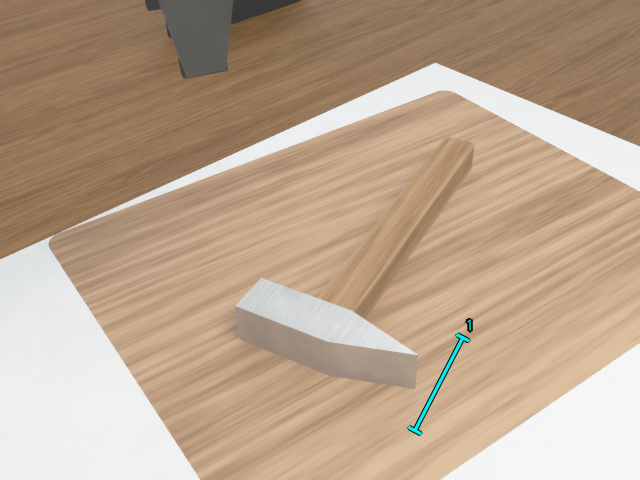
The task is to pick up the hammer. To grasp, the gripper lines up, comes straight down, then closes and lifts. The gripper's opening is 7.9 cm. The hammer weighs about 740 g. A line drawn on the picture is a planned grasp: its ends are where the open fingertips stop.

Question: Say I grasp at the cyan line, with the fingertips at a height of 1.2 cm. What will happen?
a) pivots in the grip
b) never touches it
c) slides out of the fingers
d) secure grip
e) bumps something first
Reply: b
